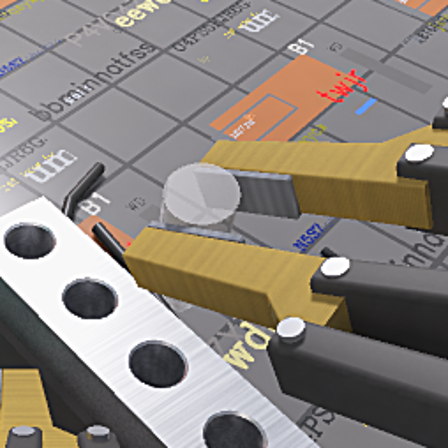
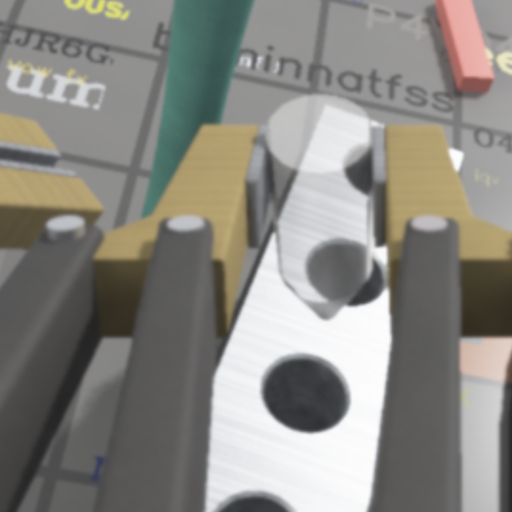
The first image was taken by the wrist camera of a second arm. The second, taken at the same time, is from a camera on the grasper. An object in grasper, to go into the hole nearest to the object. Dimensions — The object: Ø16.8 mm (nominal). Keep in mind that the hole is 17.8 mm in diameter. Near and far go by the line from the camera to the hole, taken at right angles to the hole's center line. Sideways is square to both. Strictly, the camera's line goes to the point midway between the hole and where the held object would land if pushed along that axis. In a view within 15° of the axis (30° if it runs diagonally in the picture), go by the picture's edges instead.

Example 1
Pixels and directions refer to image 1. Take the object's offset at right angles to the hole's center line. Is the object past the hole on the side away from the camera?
No
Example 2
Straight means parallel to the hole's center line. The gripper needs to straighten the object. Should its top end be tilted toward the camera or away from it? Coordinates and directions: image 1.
away
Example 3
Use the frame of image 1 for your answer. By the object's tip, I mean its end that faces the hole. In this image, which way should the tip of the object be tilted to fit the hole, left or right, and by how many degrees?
Left, 4 degrees
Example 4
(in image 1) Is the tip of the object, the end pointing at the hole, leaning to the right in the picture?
Yes
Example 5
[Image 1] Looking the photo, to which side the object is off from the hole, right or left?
Right
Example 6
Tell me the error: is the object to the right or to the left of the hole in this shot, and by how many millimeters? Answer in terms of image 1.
To the right, 0.8 millimeters
